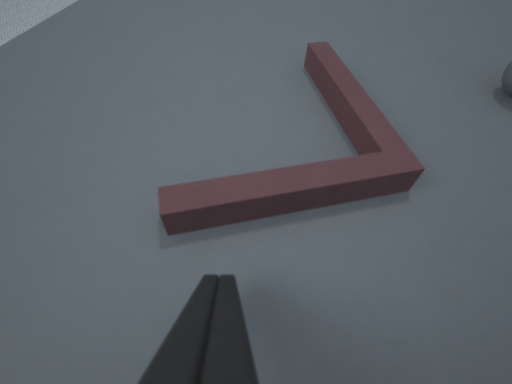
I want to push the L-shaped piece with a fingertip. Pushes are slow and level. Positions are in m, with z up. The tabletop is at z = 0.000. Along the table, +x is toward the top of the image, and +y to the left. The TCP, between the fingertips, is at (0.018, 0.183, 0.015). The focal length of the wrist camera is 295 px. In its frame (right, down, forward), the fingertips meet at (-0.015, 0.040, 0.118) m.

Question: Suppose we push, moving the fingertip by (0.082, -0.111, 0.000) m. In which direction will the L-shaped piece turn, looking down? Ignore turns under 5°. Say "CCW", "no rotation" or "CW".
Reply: CCW

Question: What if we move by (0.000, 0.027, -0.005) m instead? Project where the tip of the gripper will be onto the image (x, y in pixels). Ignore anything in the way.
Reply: (153, 294)

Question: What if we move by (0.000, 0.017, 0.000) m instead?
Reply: (177, 290)

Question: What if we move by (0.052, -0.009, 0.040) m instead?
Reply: (246, 125)
